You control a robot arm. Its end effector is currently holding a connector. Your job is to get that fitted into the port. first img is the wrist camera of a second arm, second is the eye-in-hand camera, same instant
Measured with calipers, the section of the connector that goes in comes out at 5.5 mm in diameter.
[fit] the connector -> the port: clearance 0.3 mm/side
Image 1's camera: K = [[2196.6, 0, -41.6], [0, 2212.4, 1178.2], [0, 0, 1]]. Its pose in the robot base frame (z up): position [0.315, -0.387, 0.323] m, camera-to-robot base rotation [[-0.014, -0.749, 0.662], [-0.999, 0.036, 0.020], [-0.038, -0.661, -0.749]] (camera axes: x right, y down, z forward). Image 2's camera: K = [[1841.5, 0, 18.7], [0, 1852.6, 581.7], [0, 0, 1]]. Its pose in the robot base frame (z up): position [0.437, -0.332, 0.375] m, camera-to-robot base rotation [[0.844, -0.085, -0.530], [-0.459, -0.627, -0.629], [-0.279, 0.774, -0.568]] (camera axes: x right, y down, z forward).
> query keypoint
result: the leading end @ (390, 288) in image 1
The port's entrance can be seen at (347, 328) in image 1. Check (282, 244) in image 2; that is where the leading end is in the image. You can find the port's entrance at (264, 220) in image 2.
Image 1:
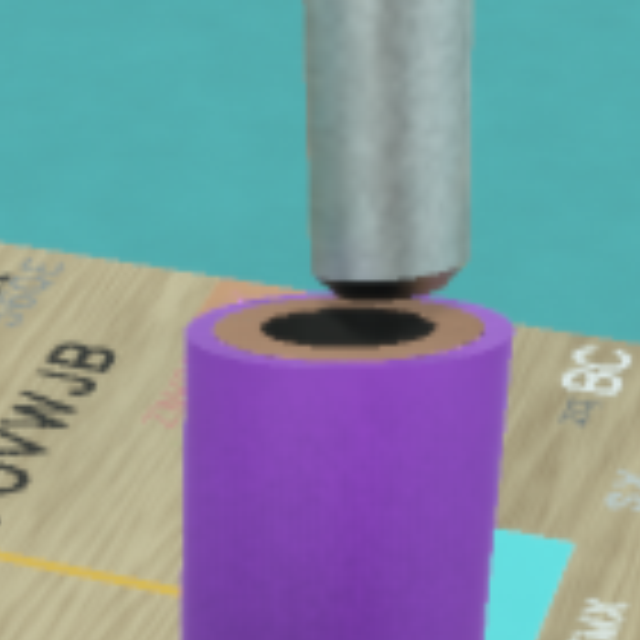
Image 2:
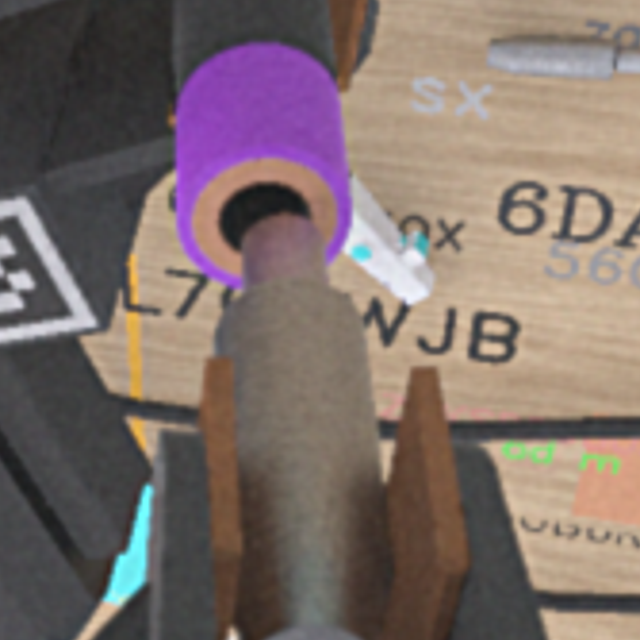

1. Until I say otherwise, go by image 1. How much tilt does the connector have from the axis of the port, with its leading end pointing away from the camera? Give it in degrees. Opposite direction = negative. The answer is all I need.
0
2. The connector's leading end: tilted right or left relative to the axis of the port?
Right
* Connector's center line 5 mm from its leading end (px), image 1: (388, 133)
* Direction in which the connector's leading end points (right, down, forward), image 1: [0.12, 0.84, 0.53]
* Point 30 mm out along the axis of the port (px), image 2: (286, 550)
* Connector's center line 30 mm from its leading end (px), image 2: (303, 548)
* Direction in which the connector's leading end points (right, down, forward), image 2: [0.07, -0.67, 0.74]
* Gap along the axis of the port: 1.1 mm
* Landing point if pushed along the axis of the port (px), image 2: (281, 234)
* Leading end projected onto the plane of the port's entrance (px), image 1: (388, 322)
